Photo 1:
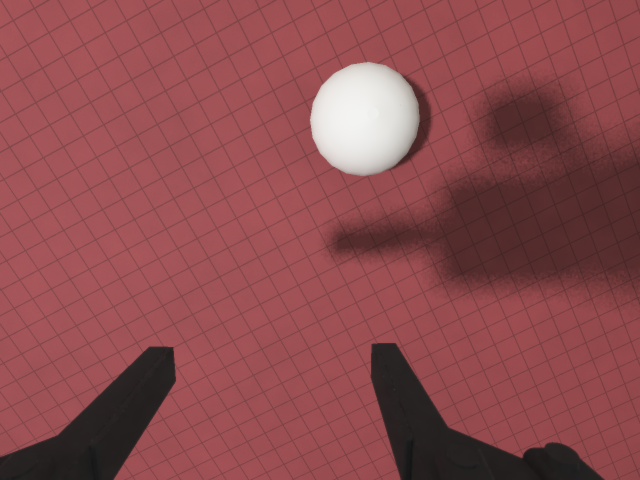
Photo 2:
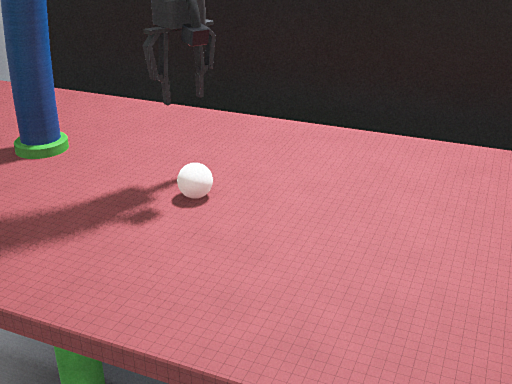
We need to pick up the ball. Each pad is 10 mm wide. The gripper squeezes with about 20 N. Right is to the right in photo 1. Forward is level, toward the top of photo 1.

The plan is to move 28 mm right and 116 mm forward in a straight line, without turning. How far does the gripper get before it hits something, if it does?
All the way
